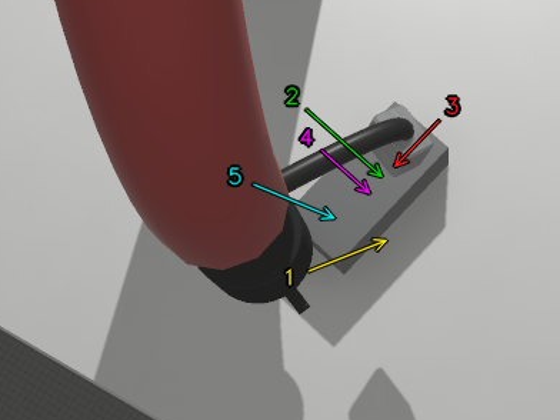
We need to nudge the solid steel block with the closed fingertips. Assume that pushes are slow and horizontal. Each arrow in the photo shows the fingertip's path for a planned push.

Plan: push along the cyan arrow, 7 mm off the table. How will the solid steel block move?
It slides, and turns counterclockwise by about 30° (seen from above).

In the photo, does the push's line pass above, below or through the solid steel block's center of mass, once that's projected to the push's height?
Below it

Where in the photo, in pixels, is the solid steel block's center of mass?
(369, 188)

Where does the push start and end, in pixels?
From (253, 184) to (333, 217)
